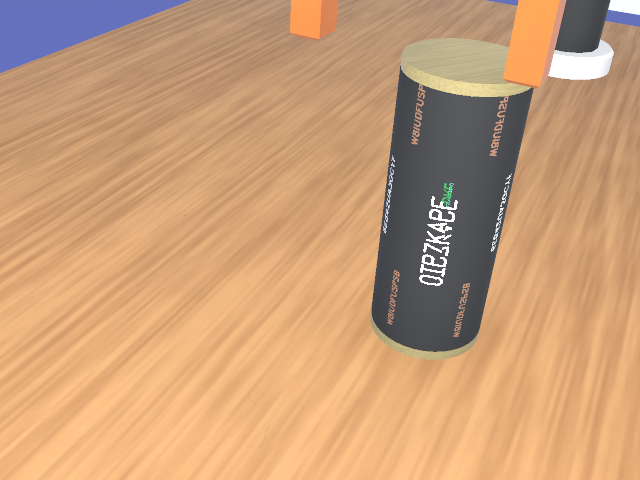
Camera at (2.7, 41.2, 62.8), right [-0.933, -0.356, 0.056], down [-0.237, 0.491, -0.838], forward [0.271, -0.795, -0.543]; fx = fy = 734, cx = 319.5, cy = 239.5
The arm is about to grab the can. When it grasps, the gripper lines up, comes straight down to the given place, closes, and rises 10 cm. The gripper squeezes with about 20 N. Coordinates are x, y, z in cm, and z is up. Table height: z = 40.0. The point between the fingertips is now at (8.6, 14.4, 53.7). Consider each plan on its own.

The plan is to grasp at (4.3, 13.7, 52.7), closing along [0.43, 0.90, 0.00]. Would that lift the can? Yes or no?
No

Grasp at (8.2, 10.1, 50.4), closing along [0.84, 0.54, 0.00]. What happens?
It slips out as the fingers close.

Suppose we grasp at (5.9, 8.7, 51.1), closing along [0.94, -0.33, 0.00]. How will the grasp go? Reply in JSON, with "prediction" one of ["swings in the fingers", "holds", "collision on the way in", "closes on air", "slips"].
{"prediction": "closes on air"}
